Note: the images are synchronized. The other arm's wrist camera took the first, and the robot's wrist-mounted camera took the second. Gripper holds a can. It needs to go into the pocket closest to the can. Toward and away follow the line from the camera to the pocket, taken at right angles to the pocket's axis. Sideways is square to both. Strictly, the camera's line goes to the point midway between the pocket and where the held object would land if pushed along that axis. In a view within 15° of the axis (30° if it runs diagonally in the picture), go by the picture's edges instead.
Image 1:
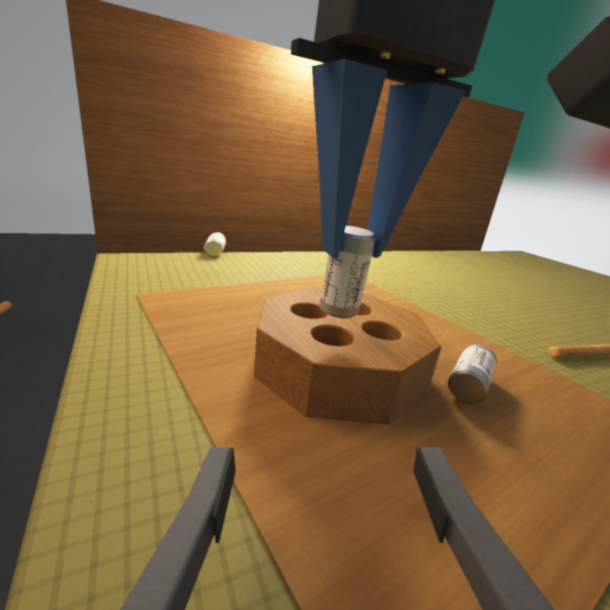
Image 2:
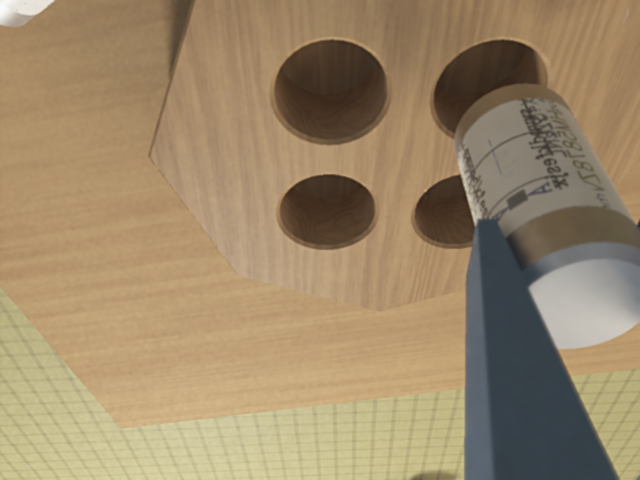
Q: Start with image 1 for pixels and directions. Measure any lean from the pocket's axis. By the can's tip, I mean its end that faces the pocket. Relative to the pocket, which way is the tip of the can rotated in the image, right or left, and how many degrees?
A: Left, 2 degrees

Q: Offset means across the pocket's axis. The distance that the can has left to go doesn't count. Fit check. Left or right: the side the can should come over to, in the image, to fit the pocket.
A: Left

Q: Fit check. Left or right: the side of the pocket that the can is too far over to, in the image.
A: Right

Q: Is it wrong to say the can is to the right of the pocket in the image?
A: No

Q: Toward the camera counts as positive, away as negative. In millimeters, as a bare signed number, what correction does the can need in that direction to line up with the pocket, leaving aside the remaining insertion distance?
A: -1.8

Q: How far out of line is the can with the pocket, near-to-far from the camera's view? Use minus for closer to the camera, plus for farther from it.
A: -1.8 mm
